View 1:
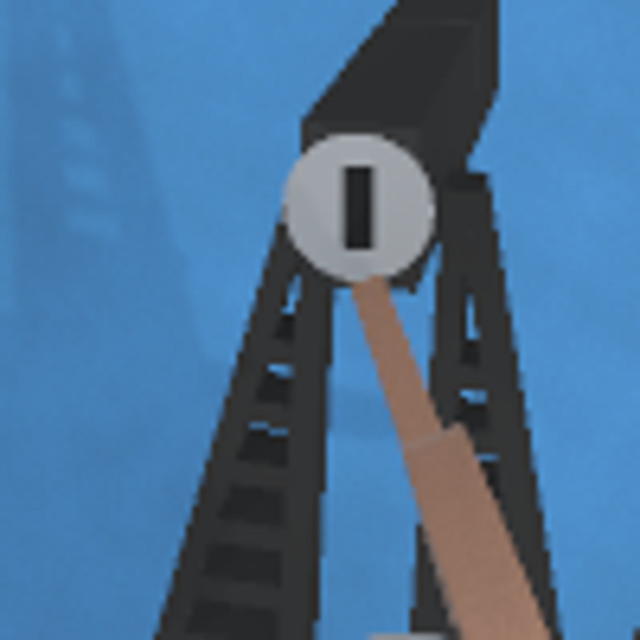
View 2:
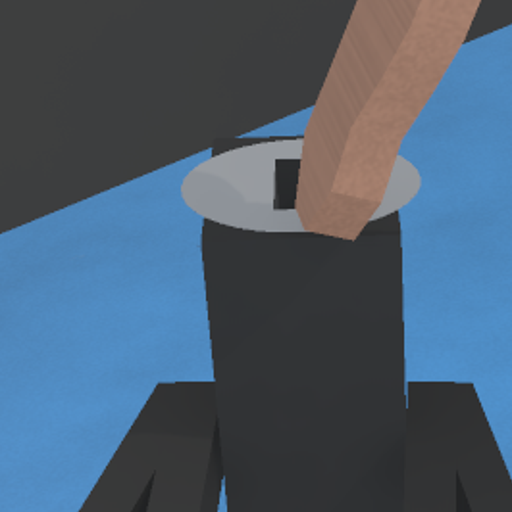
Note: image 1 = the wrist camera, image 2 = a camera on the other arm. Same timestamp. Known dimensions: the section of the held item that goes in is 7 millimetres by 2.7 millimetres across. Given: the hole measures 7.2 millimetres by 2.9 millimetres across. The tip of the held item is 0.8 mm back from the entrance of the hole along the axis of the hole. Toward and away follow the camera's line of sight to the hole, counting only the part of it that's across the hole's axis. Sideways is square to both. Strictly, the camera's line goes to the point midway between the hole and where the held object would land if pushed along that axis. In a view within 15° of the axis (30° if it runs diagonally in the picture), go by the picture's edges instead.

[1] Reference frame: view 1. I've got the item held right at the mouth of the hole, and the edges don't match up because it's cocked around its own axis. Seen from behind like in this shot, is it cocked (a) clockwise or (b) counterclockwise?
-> b
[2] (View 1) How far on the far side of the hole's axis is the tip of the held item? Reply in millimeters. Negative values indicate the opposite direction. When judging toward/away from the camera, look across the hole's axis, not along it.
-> 6.1
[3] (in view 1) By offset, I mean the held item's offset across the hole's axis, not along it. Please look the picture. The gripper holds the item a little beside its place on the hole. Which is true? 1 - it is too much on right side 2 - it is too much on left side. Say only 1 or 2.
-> 1
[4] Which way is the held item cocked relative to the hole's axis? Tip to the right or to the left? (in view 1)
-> left
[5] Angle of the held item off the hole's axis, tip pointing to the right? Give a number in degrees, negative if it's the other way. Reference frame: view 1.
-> -23
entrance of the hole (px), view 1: (358, 207)
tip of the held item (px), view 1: (369, 295)
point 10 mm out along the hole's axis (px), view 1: (329, 258)
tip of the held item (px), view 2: (324, 223)
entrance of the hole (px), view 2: (301, 183)
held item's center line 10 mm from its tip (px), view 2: (398, 49)
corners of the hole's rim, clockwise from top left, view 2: (275, 159), (327, 157), (329, 208), (273, 210)
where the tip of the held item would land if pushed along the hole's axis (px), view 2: (325, 238)
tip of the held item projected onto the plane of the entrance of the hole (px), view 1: (371, 291)
